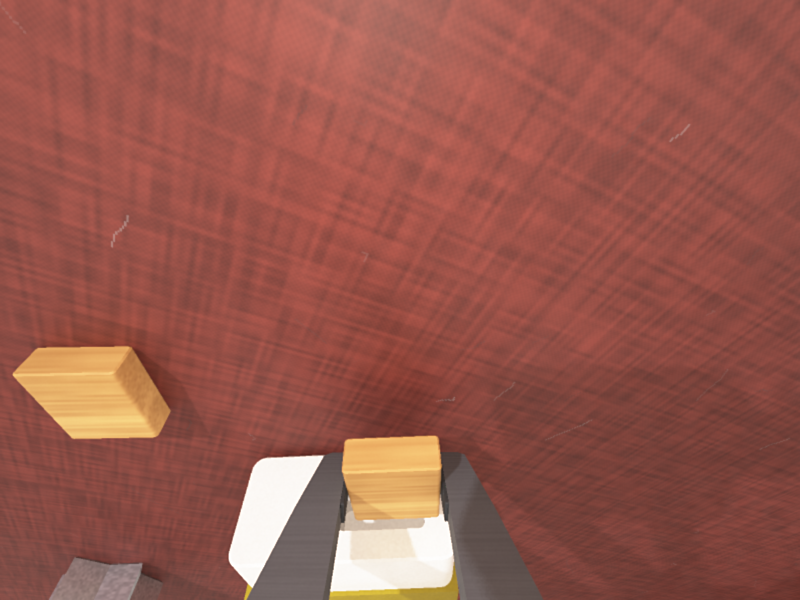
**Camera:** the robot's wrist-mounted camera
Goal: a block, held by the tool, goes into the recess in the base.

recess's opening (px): (381, 510)
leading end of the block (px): (396, 502)
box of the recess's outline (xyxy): [337, 491, 425, 531]
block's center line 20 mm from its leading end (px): (392, 458)
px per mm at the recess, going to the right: 4.2
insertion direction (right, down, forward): [0.04, 0.78, 0.63]
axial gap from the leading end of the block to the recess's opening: 3.3 mm
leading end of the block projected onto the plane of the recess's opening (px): (397, 508)
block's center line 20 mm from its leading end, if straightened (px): (392, 458)
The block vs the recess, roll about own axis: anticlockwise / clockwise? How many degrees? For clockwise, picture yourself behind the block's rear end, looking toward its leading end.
0°
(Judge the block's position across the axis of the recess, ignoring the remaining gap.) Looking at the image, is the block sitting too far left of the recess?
No
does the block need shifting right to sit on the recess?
no
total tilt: 0°
